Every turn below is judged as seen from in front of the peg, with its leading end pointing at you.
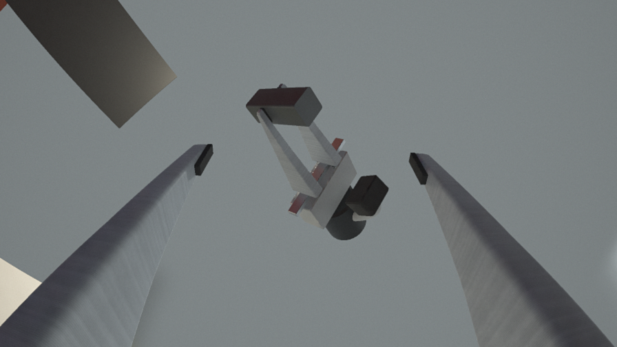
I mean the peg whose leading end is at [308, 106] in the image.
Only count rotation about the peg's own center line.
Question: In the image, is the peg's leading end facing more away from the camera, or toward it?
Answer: toward
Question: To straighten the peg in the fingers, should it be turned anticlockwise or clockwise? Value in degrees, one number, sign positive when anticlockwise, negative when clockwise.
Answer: 0
